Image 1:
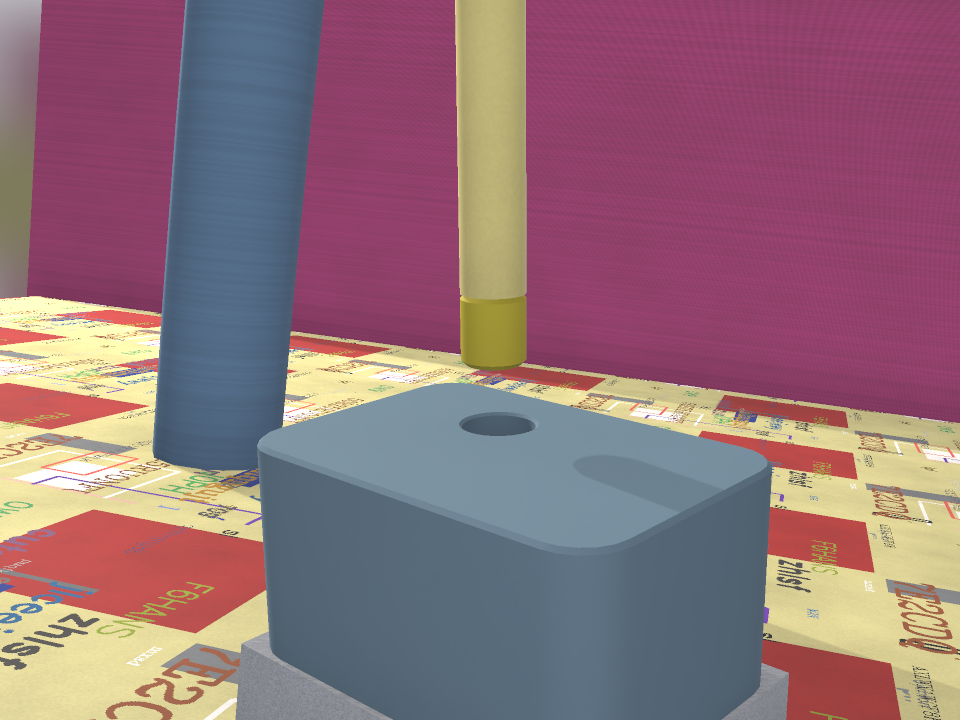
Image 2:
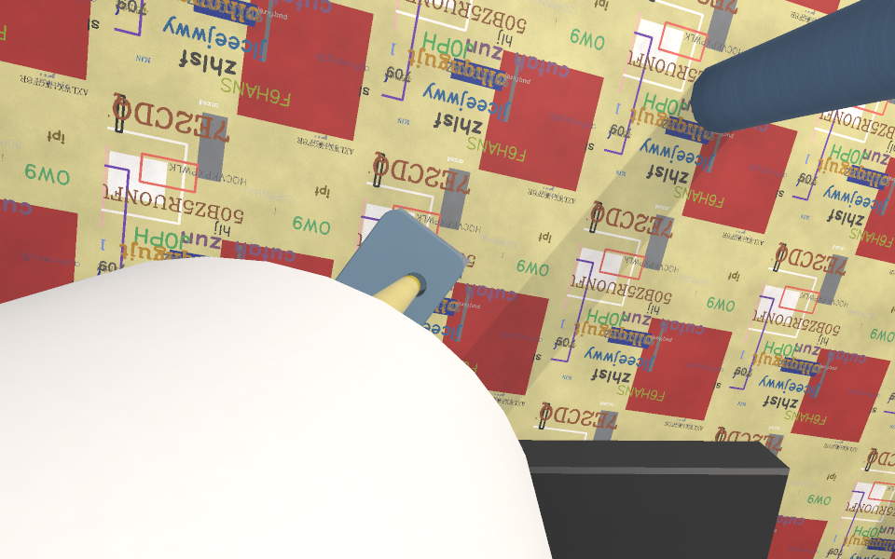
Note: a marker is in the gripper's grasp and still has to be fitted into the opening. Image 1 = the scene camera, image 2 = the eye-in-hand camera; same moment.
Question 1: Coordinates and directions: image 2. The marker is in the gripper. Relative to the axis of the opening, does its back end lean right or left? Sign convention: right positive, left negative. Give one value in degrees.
0

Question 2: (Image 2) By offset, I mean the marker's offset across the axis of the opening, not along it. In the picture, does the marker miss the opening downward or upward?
It misses upward in the picture.

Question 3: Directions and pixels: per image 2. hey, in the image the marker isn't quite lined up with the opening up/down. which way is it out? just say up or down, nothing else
up

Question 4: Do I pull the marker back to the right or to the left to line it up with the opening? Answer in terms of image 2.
right

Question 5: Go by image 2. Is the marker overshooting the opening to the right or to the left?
left
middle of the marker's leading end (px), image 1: (493, 363)
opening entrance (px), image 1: (498, 423)
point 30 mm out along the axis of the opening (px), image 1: (497, 276)
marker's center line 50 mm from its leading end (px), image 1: (491, 104)
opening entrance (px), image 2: (413, 285)
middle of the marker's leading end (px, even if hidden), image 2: (409, 286)
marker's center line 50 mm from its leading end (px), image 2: (397, 296)
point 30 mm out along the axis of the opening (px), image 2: (408, 290)
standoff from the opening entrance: 12.9 mm
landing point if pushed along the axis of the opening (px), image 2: (411, 284)
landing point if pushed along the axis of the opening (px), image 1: (494, 425)

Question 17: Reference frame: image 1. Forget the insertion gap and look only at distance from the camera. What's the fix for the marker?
Move it away from the camera.
